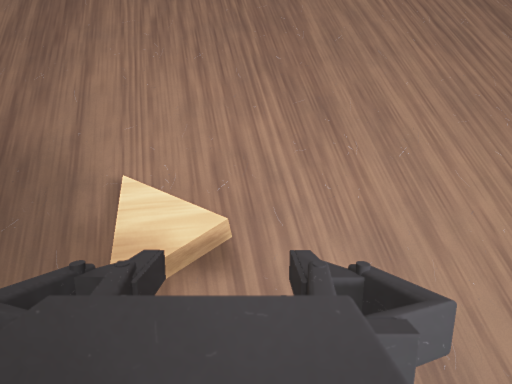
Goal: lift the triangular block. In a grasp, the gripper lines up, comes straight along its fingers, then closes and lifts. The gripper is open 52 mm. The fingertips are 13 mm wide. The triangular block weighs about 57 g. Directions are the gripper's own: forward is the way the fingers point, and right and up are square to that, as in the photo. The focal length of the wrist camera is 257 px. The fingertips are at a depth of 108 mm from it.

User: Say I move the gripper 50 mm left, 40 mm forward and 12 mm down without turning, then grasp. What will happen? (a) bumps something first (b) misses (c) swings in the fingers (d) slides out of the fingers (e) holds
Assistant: d
